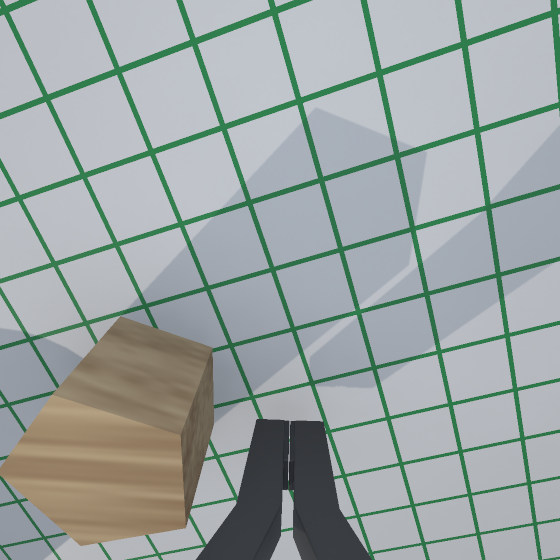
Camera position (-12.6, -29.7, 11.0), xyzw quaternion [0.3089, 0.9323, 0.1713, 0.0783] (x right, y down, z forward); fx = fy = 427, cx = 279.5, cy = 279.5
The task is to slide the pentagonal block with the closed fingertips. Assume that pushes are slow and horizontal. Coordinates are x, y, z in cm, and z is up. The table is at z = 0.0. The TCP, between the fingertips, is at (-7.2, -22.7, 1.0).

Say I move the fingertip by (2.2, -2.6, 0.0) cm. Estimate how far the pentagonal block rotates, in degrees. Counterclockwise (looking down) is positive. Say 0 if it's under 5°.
0
